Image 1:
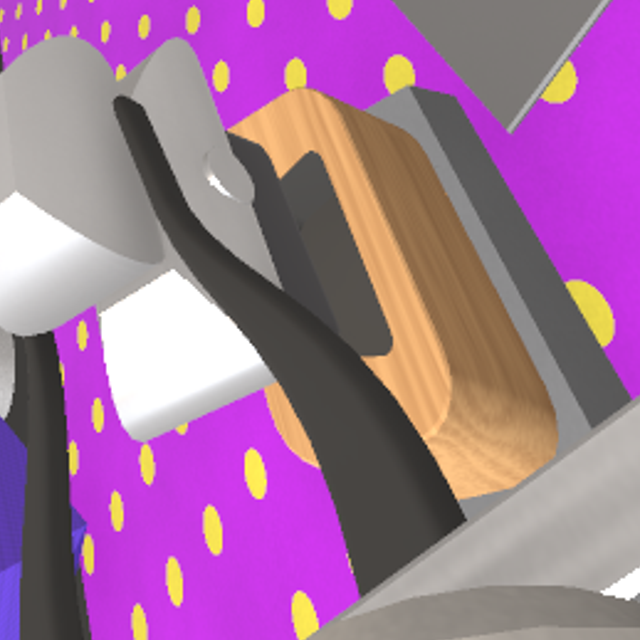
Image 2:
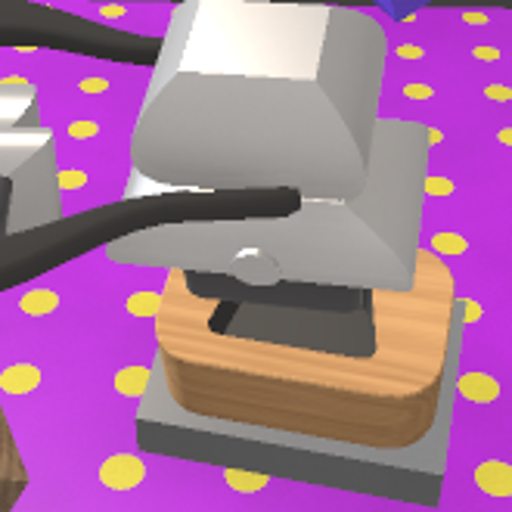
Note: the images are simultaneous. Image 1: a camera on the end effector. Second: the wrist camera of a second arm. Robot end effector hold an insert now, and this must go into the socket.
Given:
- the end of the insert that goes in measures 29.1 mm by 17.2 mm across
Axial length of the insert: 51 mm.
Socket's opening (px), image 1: x=310, y=258
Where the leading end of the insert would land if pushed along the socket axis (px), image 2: x=282, y=300
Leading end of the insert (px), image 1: x=262, y=256
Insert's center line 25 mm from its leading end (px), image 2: x=270, y=167
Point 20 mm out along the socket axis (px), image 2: x=297, y=234
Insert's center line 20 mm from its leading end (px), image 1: x=157, y=217
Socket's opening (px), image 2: x=298, y=304

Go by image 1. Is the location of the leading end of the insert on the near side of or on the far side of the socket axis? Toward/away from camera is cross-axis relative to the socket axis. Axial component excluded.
Near side

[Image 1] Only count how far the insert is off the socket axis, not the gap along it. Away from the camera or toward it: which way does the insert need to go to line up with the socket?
away
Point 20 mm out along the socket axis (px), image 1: x=209, y=216
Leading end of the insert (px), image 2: x=280, y=265
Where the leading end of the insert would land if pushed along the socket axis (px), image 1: x=316, y=279

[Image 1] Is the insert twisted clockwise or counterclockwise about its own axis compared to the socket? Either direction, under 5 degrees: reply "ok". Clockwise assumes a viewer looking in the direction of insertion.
ok

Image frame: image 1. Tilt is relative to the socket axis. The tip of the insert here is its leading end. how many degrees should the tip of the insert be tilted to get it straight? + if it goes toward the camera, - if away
+2°

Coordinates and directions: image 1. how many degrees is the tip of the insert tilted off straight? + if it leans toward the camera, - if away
-2°

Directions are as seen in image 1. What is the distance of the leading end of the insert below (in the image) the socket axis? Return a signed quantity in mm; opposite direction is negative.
2.5

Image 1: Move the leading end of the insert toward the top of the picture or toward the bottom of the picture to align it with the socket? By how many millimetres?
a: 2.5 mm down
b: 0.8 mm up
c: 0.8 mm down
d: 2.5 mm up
d

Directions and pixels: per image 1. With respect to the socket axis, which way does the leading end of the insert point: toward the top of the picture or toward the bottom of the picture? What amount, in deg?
1 degree up

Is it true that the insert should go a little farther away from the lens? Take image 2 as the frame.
No
